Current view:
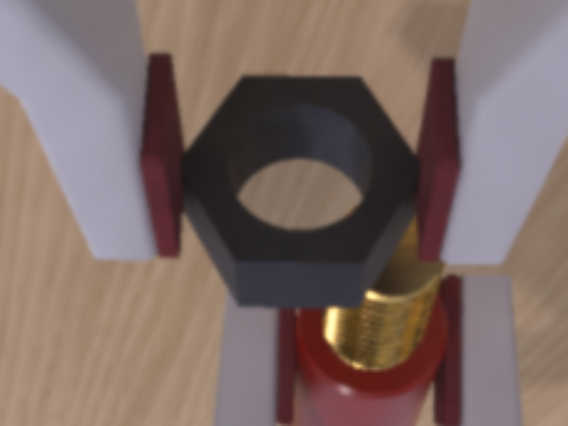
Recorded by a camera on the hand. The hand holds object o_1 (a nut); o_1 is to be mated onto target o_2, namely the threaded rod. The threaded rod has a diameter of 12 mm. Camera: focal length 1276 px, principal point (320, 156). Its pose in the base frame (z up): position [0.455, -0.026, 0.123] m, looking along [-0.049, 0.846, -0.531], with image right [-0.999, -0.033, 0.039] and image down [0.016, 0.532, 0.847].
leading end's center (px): (299, 217)
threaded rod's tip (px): (389, 246)
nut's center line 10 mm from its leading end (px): (300, 166)
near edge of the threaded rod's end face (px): (383, 299)
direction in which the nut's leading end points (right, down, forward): [-0.02, 0.50, 0.87]
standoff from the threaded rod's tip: 6.4 mm
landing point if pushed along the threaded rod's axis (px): (298, 243)
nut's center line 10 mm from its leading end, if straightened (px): (302, 170)

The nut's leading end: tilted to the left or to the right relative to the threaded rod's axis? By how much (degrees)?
right, 2 deg

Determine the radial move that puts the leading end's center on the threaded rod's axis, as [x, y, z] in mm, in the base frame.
[-9.3, 0.1, 0.5]

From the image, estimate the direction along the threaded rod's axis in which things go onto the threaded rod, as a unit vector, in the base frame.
[0.01, 1.00, -0.08]

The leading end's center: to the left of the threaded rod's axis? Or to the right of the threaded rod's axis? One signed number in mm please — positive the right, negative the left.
-9.2

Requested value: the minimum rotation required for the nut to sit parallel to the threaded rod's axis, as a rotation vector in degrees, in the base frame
[-2, 0, -1]

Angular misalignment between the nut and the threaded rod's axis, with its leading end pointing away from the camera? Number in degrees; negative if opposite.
-2
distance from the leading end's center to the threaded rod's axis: 9.3 mm
